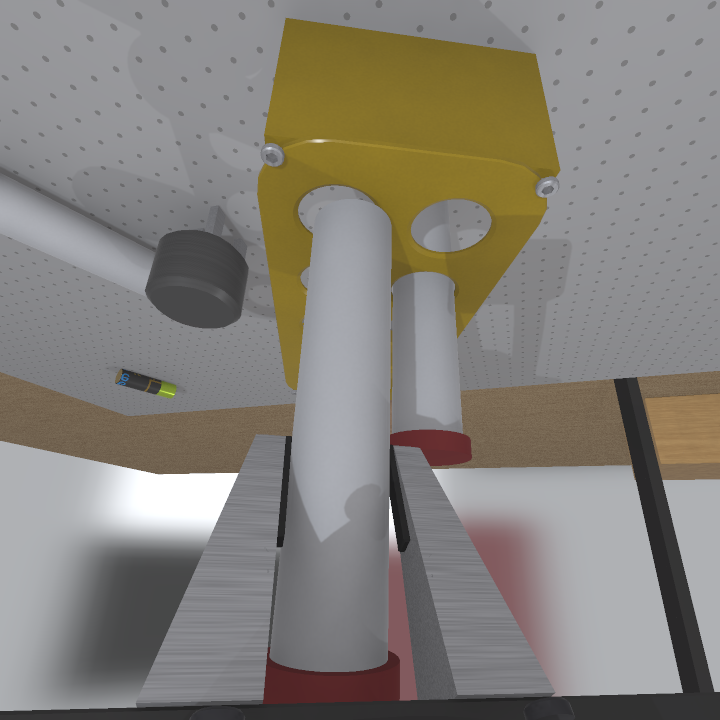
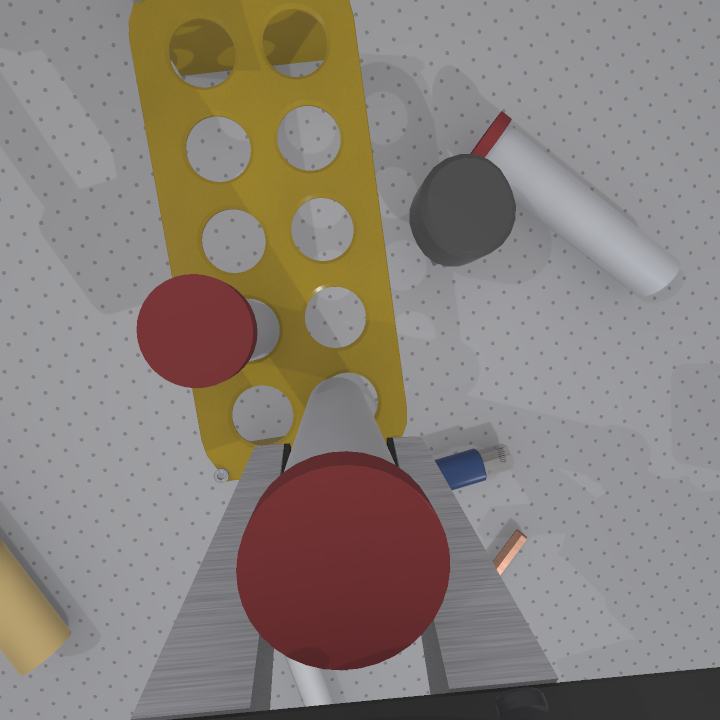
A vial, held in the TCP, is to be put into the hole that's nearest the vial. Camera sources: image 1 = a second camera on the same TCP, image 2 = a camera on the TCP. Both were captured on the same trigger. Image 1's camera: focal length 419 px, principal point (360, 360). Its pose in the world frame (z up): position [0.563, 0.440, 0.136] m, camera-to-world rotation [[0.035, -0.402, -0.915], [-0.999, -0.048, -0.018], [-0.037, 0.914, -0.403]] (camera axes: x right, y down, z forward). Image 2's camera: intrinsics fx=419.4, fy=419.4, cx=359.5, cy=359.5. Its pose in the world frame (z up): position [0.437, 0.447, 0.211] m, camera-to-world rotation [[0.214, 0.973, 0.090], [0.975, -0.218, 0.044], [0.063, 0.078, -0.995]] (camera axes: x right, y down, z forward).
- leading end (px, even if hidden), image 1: (353, 225)
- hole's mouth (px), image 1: (338, 219)
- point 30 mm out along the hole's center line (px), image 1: (331, 308)
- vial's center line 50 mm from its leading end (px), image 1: (344, 387)
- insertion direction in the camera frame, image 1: [0.04, -0.91, 0.40]
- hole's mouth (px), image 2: (348, 402)
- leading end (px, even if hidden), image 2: (337, 405)
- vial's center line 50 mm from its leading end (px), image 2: (338, 440)
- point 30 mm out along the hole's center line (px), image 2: (351, 419)
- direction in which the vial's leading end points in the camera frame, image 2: [-0.06, -0.08, 0.99]
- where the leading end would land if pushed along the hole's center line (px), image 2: (337, 404)
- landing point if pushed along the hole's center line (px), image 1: (353, 220)
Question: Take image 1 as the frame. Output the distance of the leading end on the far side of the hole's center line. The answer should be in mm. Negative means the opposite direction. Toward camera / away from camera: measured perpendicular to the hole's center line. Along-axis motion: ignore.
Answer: 0.0
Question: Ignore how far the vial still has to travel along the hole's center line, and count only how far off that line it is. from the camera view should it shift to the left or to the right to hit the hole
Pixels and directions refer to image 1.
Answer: to the left
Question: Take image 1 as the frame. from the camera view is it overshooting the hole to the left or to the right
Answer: to the right
